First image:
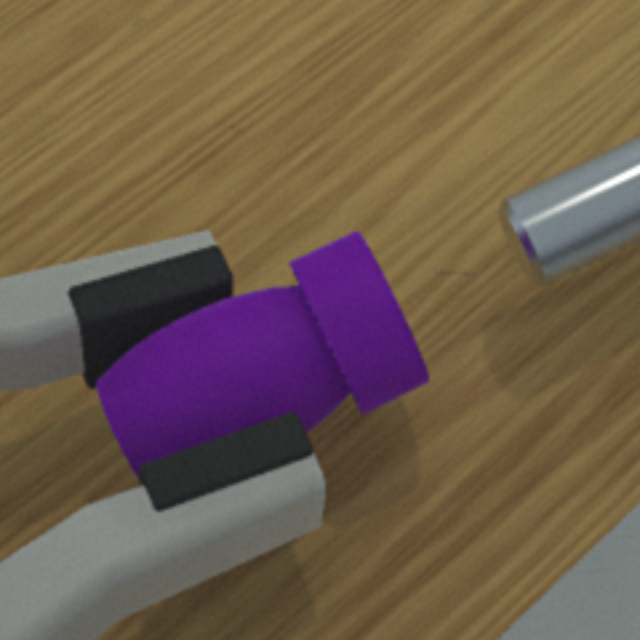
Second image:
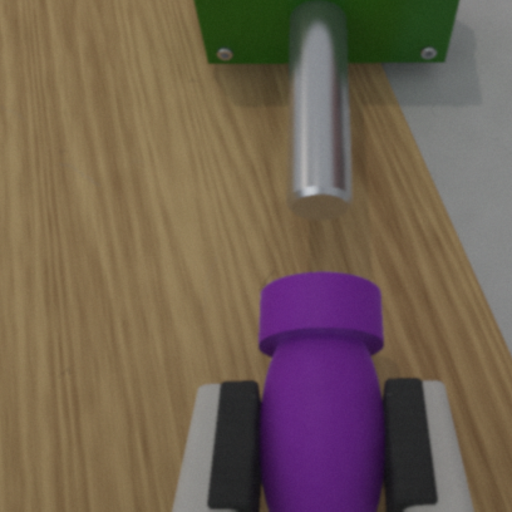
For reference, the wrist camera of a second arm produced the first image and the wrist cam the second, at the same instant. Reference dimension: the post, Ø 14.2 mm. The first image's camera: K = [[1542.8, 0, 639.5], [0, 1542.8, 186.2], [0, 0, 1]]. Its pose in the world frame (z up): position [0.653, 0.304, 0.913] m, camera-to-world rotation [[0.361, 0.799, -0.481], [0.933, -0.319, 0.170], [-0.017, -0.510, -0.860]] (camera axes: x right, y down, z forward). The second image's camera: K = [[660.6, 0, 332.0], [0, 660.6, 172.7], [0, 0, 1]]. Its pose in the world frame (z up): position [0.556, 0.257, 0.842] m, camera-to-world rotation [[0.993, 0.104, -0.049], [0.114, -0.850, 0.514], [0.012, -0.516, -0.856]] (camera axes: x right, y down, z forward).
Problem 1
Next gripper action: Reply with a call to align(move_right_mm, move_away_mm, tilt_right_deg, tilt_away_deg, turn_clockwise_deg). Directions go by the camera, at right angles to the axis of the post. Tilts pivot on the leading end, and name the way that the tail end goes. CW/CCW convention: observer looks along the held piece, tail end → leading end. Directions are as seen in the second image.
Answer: align(0.0, 0.0, 0, 0, 0)
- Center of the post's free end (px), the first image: [516, 247]
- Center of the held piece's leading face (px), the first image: [393, 306]
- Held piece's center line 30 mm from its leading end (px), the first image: [191, 403]
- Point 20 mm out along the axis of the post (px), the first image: [388, 308]
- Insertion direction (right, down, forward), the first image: [0.88, -0.42, 0.23]
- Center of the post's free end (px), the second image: [319, 207]
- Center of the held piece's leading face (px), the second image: [320, 294]
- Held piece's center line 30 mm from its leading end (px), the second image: [322, 460]
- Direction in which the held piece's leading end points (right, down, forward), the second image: [-0.02, -0.86, 0.52]
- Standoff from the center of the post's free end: 19.2 mm
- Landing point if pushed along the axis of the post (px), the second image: [319, 207]
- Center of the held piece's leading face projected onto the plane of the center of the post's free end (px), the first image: [516, 247]

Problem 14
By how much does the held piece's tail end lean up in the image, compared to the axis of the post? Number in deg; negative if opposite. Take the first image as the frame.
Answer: 0.0
